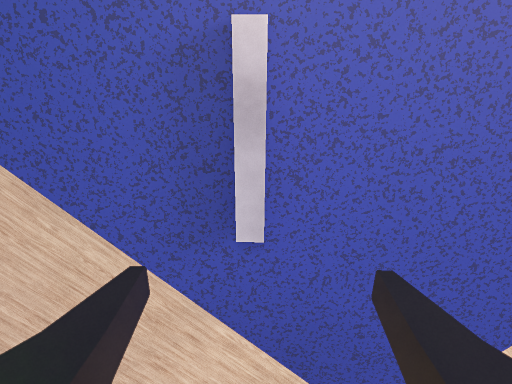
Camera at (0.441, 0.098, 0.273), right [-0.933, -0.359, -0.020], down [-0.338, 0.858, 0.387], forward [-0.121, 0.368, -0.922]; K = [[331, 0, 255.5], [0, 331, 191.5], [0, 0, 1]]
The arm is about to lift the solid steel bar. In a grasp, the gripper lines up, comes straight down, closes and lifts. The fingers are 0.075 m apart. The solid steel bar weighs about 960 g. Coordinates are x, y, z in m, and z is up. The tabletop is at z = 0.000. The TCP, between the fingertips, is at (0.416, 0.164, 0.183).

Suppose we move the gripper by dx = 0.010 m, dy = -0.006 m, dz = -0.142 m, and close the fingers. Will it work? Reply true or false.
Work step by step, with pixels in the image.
Open fingertips: (199, 144) and (304, 145)
Their height above the table: 0.040 m
Way in: clear.
Between the pads: nothing. They close 0.010 m short of it.
Answer: false

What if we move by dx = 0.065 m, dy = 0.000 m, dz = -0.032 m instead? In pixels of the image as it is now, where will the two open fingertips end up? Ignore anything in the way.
(16, 179) and (203, 182)

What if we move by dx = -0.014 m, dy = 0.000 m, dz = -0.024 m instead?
(201, 253) and (386, 256)

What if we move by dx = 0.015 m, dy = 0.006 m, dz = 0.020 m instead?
(70, 324) and (337, 329)

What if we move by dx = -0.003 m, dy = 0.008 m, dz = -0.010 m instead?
(159, 283) and (362, 287)
